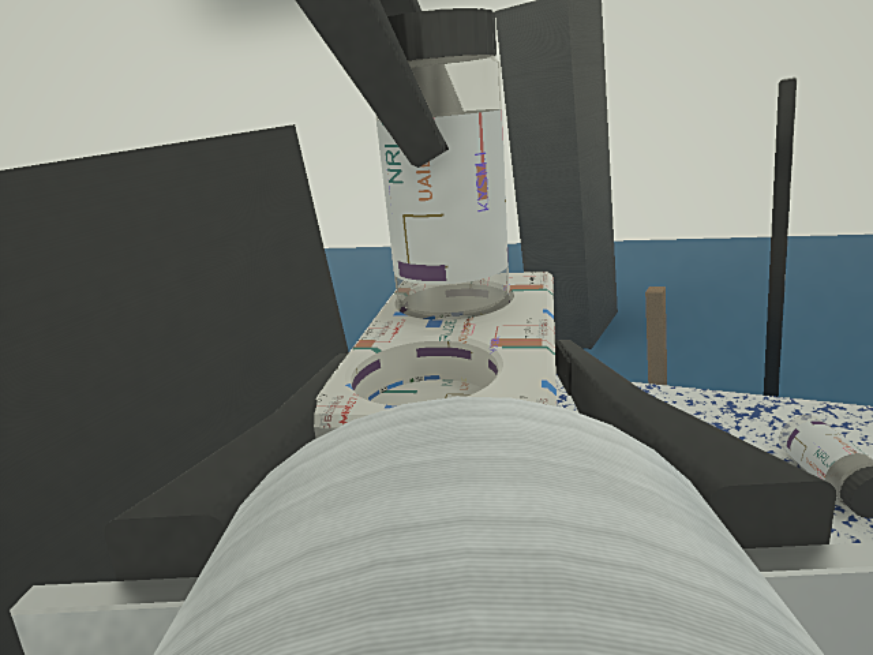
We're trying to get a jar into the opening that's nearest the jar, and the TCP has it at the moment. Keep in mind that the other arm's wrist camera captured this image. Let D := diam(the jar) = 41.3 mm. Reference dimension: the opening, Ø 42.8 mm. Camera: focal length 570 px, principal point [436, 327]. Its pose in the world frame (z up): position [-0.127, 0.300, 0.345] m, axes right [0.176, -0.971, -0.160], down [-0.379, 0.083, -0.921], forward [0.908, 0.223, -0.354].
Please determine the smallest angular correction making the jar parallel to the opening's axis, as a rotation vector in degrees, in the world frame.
[0, 0, 0]
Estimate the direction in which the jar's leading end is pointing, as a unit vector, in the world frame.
[0.00, 0.08, -1.00]
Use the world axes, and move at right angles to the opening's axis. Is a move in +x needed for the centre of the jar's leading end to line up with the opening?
yes
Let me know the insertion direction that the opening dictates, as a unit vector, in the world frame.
[0.00, 0.08, -1.00]
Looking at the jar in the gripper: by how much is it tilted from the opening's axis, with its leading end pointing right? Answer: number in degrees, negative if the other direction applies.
0
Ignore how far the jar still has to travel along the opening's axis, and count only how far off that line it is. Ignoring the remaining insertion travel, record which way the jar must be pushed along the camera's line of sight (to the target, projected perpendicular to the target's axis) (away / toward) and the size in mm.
Away, 7 mm
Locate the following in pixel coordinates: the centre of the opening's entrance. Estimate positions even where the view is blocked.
[454, 297]
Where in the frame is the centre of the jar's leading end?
[453, 297]
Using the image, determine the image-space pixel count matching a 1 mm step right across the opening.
2.6
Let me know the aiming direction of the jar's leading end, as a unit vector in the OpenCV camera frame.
[0.09, 0.92, 0.37]
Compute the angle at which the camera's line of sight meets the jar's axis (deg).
71°
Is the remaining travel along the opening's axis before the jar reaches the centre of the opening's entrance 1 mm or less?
no
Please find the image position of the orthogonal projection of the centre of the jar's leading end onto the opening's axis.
[453, 291]
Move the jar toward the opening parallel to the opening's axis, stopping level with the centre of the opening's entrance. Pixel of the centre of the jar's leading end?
[453, 304]
